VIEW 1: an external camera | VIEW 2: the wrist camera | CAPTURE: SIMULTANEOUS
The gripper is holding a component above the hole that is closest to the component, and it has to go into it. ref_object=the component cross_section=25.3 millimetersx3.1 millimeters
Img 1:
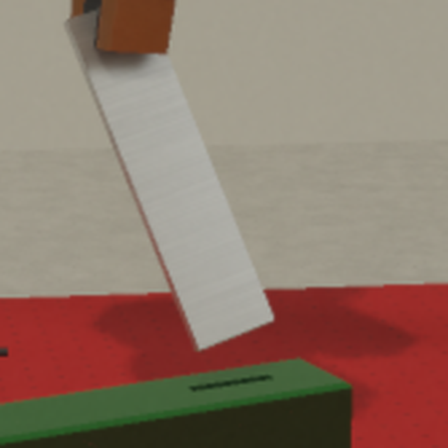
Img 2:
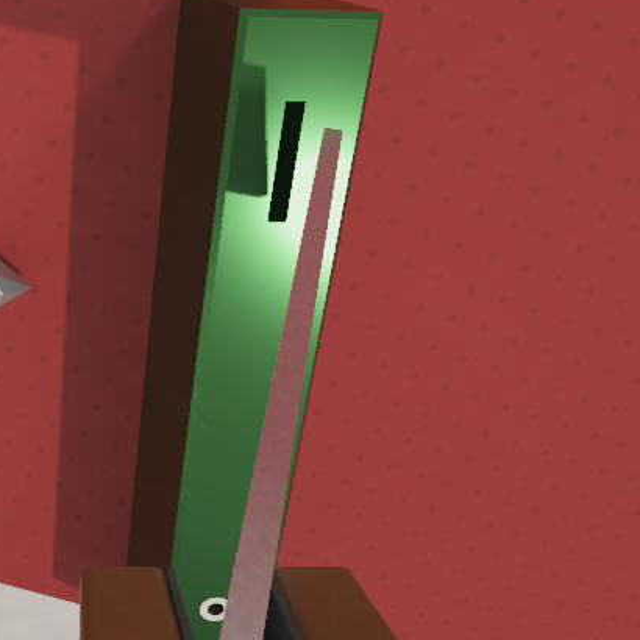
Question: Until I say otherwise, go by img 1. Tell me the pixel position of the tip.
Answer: (235, 336)
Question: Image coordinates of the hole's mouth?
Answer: (231, 382)
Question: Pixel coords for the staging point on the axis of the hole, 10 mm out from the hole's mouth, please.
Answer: (232, 348)
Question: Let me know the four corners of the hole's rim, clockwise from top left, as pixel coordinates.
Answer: (186, 387), (267, 374), (275, 378), (193, 391)
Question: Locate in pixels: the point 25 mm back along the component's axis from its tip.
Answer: (201, 252)
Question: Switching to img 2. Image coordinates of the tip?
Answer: (320, 188)
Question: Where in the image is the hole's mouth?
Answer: (285, 163)
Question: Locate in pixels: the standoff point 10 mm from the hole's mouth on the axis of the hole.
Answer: (304, 180)
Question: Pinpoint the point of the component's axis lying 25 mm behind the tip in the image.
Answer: (306, 267)
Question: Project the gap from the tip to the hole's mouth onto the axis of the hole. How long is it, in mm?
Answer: 14.0 mm
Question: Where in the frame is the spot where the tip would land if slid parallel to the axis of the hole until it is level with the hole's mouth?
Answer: (293, 163)
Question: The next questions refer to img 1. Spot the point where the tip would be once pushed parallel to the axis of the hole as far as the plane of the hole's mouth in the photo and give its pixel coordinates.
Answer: (234, 384)
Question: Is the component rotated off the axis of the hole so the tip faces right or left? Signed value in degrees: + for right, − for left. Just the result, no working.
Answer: 23
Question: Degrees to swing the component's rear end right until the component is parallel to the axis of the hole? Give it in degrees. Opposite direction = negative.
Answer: 23
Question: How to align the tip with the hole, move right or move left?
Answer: left
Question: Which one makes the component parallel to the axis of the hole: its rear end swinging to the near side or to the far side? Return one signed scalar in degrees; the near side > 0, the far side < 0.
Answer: 16
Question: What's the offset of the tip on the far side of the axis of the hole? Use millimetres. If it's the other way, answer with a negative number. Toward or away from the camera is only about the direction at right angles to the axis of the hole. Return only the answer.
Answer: -1.2
